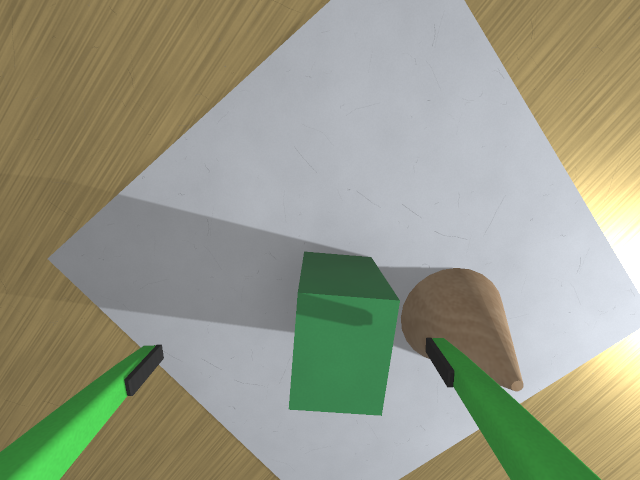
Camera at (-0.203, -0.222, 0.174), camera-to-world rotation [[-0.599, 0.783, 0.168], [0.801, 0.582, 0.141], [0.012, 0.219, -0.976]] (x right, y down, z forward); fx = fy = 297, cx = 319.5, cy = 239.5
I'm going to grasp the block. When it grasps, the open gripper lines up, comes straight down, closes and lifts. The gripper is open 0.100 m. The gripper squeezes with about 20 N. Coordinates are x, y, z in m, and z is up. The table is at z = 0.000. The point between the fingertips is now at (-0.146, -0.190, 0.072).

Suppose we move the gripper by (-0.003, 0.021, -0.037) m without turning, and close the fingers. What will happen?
It's held firmly, and lifts cleanly.

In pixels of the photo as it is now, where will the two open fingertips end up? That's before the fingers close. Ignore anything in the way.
(238, 326) and (433, 322)

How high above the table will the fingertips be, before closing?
0.036 m
